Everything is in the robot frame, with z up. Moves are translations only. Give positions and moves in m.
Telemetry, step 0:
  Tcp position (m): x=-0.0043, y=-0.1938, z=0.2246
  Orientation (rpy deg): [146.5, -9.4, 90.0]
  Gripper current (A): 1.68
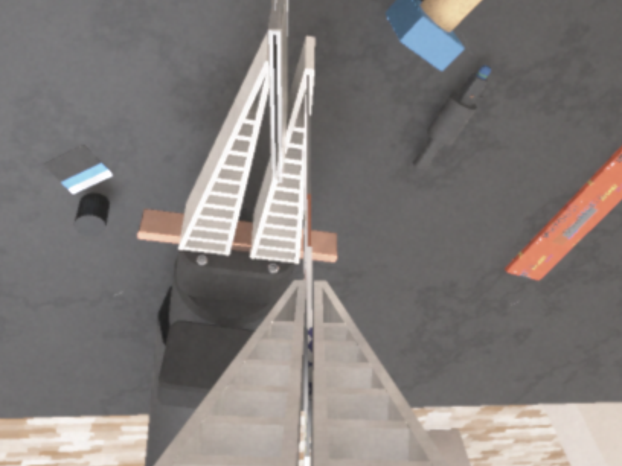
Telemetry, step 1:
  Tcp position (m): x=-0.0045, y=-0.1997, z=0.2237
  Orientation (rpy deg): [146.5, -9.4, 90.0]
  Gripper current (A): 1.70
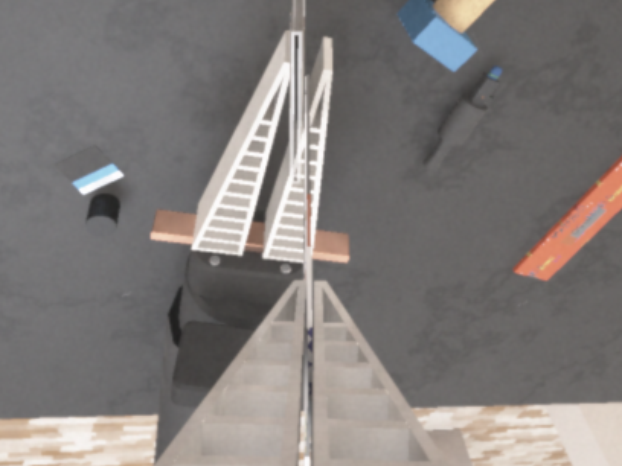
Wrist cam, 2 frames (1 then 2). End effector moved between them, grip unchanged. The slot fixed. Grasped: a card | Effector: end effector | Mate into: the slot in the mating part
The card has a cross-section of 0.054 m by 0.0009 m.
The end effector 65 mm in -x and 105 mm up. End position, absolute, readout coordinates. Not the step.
x=-0.0695, y=-0.1997, z=0.3287
